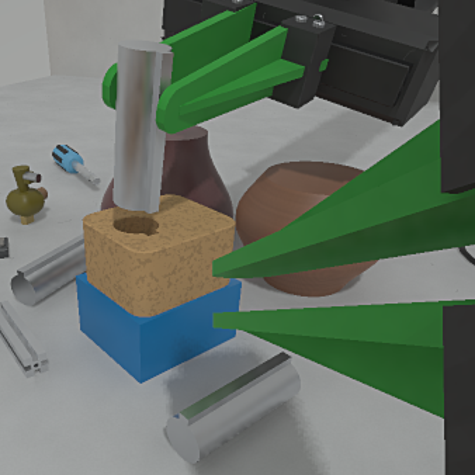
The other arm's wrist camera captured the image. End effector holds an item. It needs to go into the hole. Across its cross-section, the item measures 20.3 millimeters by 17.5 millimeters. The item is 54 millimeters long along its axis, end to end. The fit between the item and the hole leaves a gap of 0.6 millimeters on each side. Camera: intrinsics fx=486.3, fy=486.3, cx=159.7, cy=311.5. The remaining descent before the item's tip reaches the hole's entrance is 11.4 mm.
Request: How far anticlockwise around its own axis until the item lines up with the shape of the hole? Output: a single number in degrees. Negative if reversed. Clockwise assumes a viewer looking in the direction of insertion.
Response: -2
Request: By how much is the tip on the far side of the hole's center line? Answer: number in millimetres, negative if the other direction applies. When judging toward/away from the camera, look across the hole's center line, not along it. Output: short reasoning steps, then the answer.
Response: Tip at x=135, y=200, hole at x=136, y=224
Gap along the axis ≈ 11.4 mm
Pushed straight in, it lands at x=135, y=227
Its miss has a component of 3.9 px nearer to the camera
Scale that way ≈ 0.96 px/mm
Offset = 3.9 / 0.96 = 4.1 mm
Answer: -4.1
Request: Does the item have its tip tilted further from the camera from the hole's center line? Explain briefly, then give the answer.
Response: If it were straight, the item would be seen about 70° from end-on
It's seen about 65° from end-on
Its tail end leans 70 - 65 = 5° nearer to the camera, so its tip points further from the camera
Answer: yes
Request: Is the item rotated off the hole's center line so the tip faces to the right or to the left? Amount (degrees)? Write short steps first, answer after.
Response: Tip at x=135, y=200
50 mm back along its center line: x=144, y=60
If it were straight, that would be at x=133, y=57
The difference has a component of 10.7 px to the right
At about 3.0 px/mm, that's 10.7 / 3.0 = 3.6 mm
Its tail end leans asin(3.6 / 50) = 4° that way, so its tip points to the left
Answer: left, 4°
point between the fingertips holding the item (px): x=132, y=103
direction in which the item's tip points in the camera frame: [-0.09, 0.78, 0.62]
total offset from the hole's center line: 4.0 mm
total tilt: 7°
